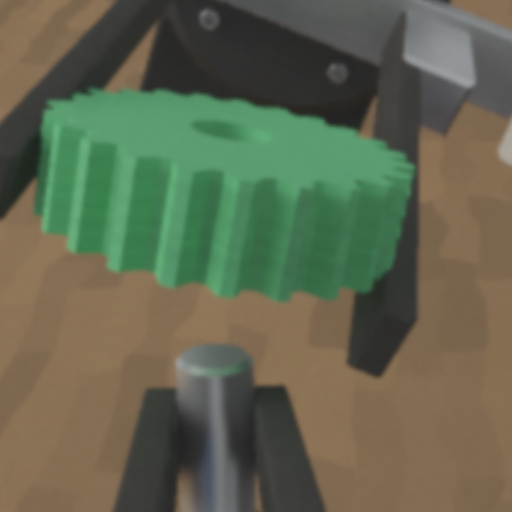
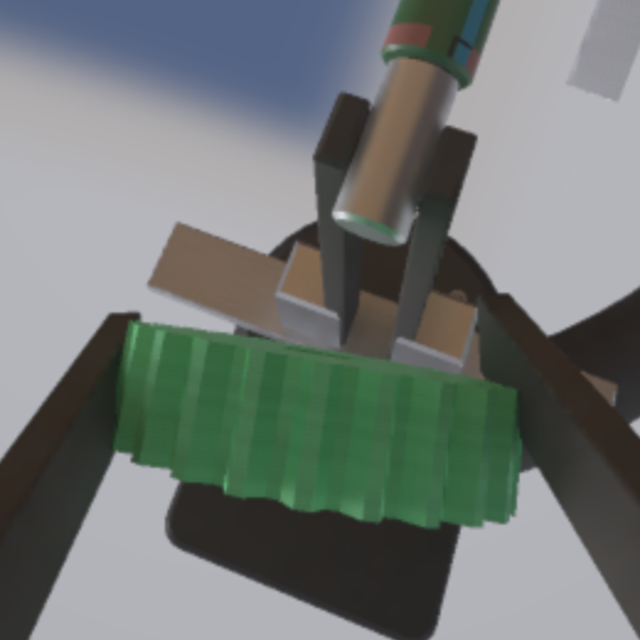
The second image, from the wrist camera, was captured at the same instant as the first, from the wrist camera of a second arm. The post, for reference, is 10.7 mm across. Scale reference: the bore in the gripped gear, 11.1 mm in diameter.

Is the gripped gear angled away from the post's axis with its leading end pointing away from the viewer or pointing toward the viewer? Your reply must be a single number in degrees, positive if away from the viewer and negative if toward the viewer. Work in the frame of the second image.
-4.2
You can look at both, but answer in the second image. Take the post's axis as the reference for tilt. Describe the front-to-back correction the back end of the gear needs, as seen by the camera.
Leaning toward the camera
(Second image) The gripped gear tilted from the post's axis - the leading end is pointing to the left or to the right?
left
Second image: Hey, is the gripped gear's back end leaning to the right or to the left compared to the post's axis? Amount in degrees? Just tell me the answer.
11.5° right
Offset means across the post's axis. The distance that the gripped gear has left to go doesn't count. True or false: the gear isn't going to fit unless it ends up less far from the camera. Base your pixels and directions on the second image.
False
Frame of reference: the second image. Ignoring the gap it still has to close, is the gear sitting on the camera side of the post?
Yes
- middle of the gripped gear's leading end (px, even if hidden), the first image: (214, 226)
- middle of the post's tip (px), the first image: (214, 355)
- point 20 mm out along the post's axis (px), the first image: (210, 212)
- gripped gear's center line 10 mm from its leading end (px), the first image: (226, 156)
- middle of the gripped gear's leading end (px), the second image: (324, 354)
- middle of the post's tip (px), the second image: (367, 232)
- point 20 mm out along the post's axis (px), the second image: (315, 377)
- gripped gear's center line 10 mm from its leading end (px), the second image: (312, 438)
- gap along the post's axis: 17.1 mm
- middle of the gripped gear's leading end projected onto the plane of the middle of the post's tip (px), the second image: (370, 227)
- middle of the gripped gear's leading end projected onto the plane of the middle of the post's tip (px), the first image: (217, 344)
